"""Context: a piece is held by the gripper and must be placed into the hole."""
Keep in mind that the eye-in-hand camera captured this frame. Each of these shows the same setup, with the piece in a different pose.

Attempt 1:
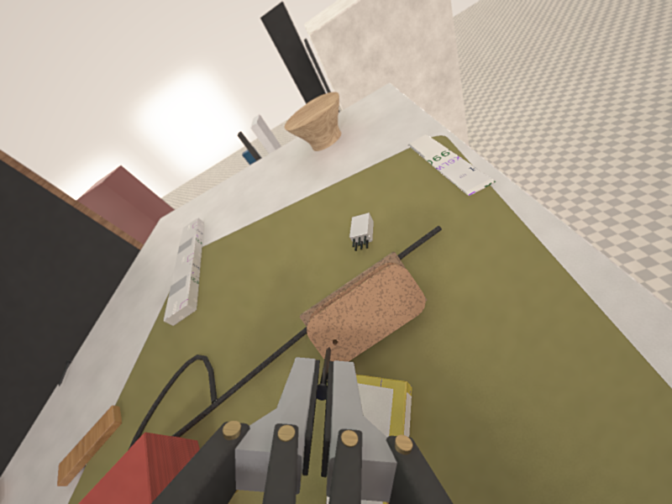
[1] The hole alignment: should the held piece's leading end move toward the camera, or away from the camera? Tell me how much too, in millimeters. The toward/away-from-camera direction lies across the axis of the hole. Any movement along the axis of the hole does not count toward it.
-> away, 5.8 mm
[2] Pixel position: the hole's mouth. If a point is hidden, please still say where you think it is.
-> (335, 342)
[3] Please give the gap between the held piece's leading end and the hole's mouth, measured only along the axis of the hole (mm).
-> 19.4 mm

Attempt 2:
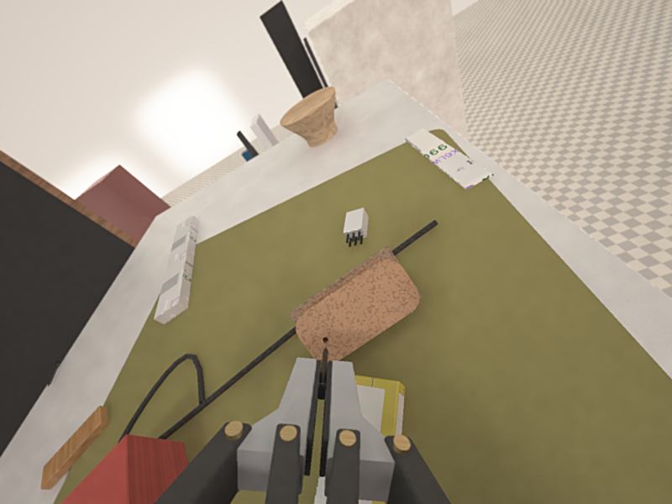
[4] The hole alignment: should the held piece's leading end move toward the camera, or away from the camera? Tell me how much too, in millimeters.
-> away, 1.8 mm
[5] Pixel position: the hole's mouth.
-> (325, 340)
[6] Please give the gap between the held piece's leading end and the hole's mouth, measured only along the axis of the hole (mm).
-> 13.0 mm

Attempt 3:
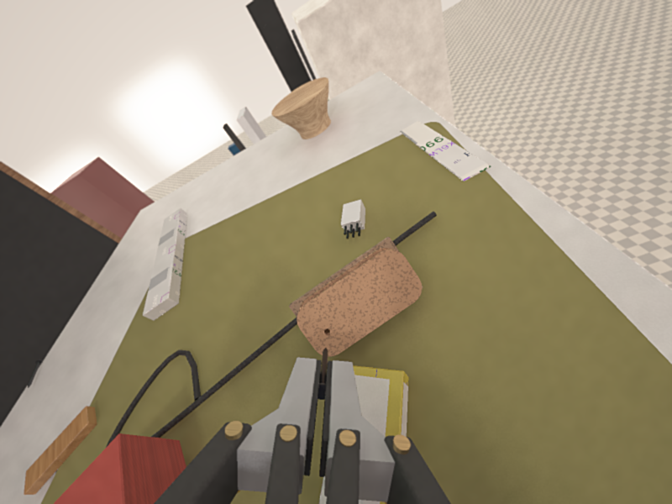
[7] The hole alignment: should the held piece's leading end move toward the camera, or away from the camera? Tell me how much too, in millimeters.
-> toward, 3.6 mm
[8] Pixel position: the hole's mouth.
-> (327, 332)
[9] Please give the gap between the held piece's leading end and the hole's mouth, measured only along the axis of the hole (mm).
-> 11.1 mm

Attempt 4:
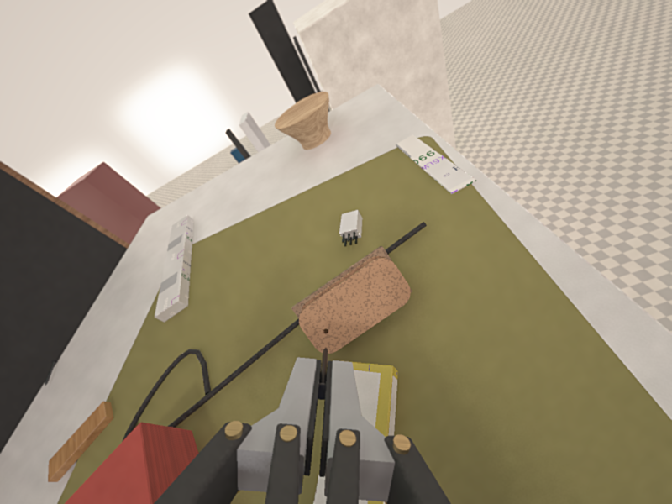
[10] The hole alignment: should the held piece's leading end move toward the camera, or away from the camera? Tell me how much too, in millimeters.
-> away, 2.6 mm
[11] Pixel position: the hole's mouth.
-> (326, 331)
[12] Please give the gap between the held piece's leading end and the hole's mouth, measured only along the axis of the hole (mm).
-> 27.6 mm

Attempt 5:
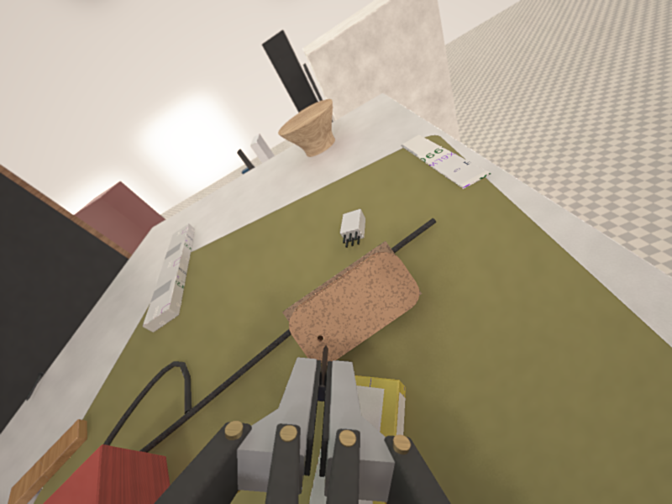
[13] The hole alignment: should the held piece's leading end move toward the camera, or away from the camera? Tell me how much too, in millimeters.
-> toward, 1.3 mm
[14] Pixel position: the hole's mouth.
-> (320, 338)
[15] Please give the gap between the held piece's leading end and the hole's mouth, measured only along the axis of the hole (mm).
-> 4.7 mm

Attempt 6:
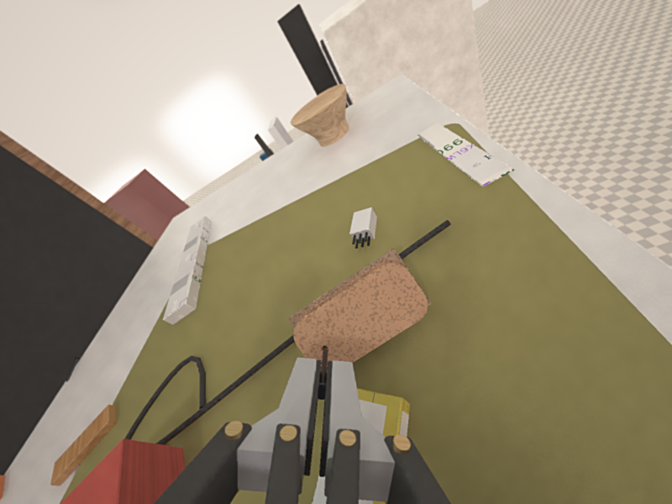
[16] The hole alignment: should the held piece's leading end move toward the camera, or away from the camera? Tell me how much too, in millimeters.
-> away, 2.4 mm
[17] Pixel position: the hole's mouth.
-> (324, 349)
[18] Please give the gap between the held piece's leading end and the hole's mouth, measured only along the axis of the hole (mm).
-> 3.4 mm

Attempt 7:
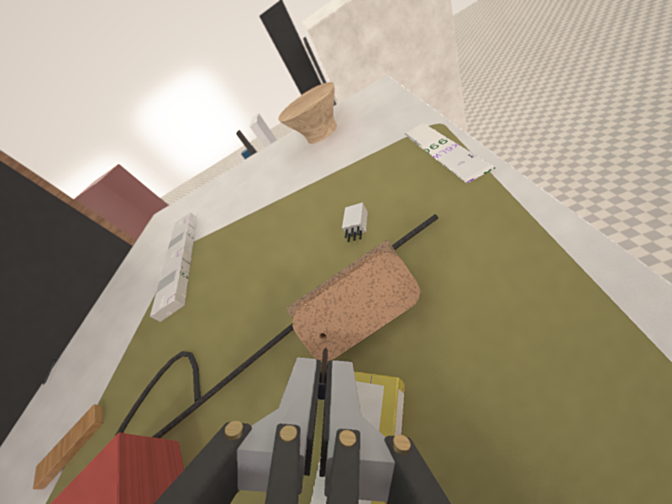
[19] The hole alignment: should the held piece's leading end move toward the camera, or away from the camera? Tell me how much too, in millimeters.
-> toward, 2.0 mm
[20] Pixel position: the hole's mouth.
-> (323, 336)
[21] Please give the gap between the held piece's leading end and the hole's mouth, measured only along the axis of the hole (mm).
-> 9.4 mm

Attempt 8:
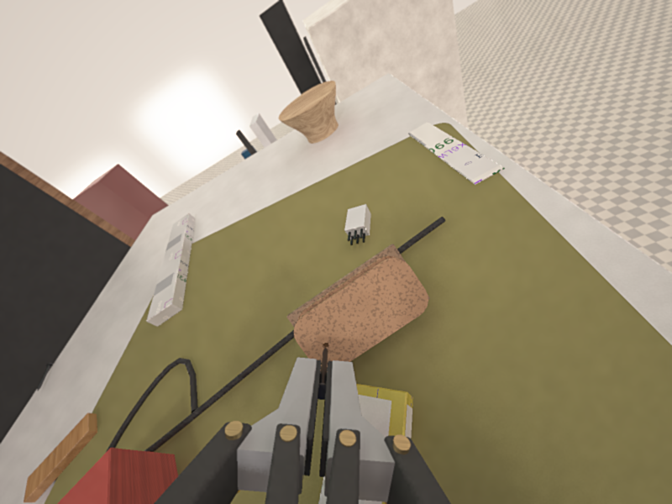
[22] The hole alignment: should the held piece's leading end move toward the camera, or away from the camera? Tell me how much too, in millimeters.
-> 0.0 mm
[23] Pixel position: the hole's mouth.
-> (325, 346)
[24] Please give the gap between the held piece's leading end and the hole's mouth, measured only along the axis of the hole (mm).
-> 1.9 mm
